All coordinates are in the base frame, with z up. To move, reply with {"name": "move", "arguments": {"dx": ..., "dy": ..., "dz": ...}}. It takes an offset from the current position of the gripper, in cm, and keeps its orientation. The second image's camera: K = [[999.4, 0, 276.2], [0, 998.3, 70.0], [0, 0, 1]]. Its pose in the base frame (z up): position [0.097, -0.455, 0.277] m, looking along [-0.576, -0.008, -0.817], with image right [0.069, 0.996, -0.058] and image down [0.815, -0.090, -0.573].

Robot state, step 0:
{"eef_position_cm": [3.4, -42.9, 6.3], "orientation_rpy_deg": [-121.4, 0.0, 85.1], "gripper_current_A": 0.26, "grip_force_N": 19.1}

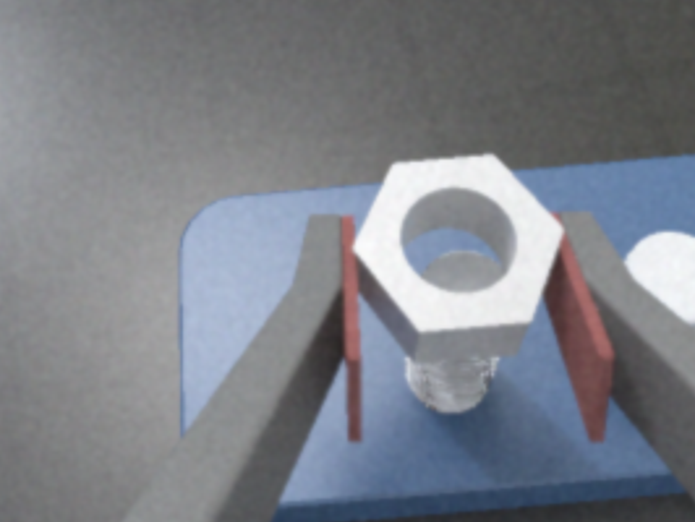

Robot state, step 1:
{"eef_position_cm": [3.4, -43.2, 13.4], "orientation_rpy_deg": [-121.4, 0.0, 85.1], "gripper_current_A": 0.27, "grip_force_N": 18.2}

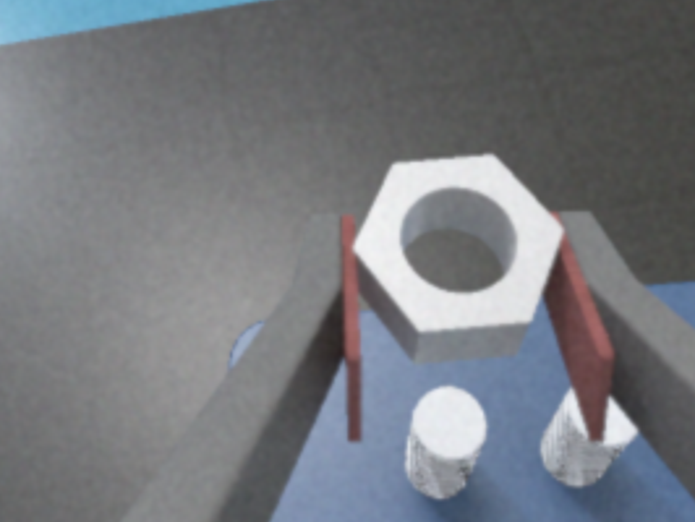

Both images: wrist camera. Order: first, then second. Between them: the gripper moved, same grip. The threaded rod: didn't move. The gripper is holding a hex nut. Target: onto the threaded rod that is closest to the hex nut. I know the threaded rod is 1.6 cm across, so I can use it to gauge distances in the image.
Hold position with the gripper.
{"name": "move", "arguments": {"dx": 0.0, "dy": 0.0, "dz": 0.0}}

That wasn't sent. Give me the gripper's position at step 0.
[3.4, -42.9, 6.3]
